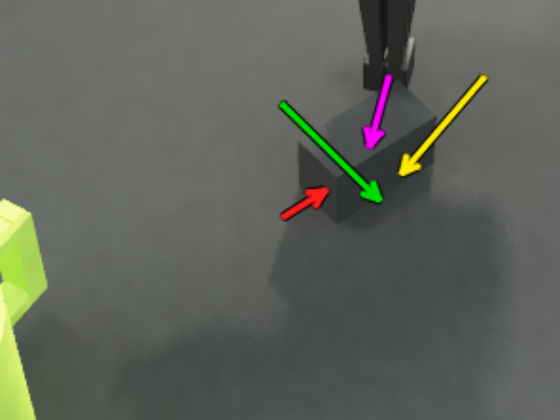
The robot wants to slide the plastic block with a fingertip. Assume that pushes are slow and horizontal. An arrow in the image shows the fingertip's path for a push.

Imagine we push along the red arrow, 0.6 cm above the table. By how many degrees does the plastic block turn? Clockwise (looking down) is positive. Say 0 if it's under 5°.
0
